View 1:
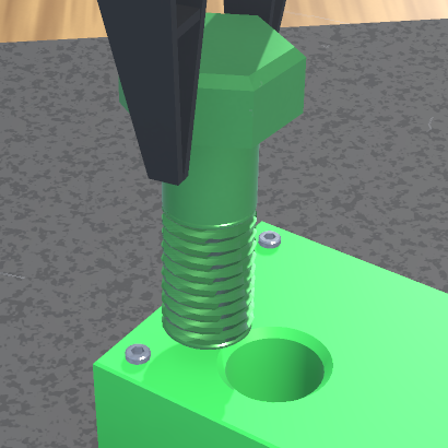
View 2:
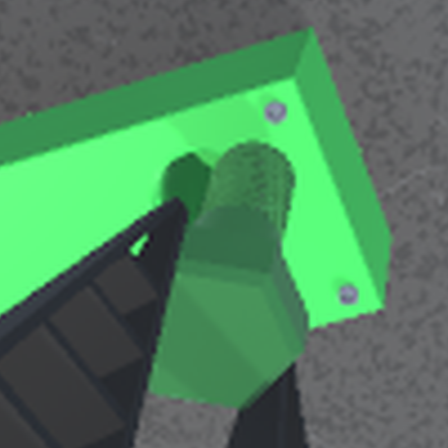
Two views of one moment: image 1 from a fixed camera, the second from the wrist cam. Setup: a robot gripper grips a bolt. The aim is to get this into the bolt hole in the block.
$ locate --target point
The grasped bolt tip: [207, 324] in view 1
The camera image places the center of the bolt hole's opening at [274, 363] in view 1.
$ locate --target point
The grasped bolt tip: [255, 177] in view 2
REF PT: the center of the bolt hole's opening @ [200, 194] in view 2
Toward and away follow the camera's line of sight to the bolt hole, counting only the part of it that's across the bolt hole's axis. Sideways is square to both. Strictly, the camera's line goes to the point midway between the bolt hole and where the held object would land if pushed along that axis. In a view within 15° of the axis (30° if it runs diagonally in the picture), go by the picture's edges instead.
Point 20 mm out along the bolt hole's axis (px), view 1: [277, 269]
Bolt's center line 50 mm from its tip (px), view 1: [211, 60]
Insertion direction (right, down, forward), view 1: [-0.03, 0.81, 0.59]
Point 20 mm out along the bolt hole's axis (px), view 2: [177, 243]
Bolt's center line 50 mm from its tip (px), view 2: [210, 330]
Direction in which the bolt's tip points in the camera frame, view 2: [0.00, -0.38, 0.93]
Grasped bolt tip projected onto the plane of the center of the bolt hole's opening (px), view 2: [258, 168]
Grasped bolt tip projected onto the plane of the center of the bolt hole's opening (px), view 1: [207, 341]

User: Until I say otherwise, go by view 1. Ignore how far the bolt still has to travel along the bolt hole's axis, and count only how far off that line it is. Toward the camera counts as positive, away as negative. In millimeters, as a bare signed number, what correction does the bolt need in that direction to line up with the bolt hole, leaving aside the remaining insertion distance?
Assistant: 6

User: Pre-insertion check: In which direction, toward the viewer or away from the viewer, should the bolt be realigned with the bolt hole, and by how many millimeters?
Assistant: Toward the viewer, 6 mm

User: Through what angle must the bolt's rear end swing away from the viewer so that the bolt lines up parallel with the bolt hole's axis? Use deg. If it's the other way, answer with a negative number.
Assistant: -3

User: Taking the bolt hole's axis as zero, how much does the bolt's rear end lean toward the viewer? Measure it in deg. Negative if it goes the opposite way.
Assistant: -3

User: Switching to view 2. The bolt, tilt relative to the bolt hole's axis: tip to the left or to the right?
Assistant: Left

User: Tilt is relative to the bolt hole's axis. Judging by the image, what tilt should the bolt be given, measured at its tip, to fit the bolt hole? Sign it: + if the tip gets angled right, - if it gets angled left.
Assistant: 2°
